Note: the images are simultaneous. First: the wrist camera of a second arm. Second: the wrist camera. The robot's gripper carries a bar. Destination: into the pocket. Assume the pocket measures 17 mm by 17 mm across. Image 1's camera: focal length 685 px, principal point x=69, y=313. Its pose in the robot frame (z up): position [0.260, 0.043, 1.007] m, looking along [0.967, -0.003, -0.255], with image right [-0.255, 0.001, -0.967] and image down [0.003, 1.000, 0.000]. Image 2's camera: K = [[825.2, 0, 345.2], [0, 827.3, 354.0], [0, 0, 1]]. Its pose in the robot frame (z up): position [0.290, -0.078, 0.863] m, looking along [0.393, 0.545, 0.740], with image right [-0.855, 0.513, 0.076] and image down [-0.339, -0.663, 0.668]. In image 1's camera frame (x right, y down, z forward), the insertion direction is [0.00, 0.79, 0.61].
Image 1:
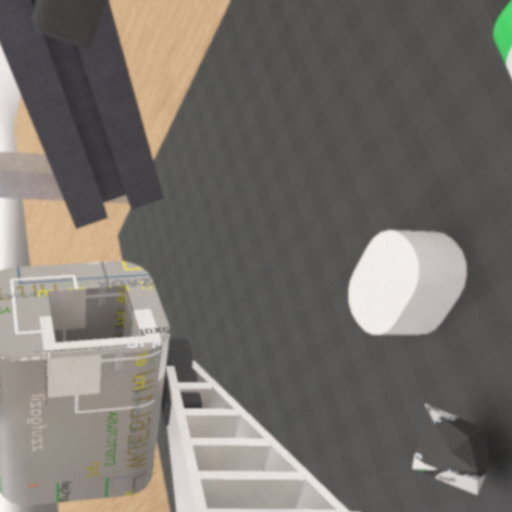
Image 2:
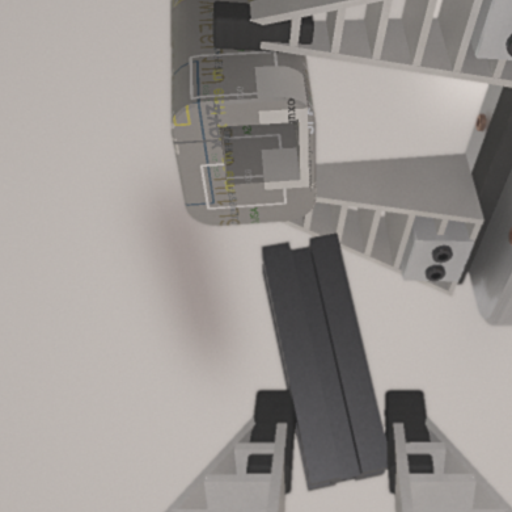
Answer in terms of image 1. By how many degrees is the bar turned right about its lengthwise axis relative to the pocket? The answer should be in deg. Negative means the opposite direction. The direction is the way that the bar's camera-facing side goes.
0.0

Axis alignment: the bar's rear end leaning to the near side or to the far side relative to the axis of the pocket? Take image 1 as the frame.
Near side

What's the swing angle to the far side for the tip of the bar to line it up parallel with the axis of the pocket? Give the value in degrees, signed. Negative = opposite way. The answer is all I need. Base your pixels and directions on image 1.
-10.4

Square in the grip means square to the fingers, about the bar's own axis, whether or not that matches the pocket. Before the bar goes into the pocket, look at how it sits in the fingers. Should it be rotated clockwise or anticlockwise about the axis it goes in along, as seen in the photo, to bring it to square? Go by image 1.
It should be rotated anticlockwise.

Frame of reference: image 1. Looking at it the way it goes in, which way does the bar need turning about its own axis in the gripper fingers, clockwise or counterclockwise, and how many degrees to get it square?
4.4° counterclockwise

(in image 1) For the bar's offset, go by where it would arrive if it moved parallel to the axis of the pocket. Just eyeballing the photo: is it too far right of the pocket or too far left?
It's too far right.

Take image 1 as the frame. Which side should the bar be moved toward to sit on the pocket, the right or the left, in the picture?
left

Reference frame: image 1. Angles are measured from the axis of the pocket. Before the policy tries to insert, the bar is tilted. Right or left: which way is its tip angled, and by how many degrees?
Right, 17.6 degrees

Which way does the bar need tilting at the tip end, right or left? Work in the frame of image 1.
Left

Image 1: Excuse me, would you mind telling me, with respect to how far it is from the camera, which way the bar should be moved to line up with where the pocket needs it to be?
Farther from the camera

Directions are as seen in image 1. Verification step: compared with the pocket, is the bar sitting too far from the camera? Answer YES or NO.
NO

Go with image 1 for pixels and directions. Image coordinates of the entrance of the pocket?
x=92, y=312

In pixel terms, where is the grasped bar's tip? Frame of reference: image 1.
x=111, y=187

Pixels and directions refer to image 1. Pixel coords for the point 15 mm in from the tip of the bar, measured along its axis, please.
x=85, y=112

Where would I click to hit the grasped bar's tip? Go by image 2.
x=298, y=254

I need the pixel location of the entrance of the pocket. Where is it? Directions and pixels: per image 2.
x=261, y=154

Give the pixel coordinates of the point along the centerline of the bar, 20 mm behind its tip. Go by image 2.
x=319, y=348

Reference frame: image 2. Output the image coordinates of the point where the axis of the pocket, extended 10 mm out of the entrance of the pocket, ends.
x=264, y=186

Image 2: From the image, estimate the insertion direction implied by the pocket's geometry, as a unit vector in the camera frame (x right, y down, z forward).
[-0.12, -0.83, 0.55]

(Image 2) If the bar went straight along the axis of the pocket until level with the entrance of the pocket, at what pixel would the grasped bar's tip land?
x=286, y=147

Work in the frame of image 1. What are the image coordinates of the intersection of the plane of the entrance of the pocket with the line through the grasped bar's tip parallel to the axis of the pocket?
x=104, y=329

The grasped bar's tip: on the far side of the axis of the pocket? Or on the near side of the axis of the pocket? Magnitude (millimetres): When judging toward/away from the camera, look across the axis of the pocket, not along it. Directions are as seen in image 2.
1.4 mm to the near side

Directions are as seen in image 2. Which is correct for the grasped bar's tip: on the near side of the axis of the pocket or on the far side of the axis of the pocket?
Near side
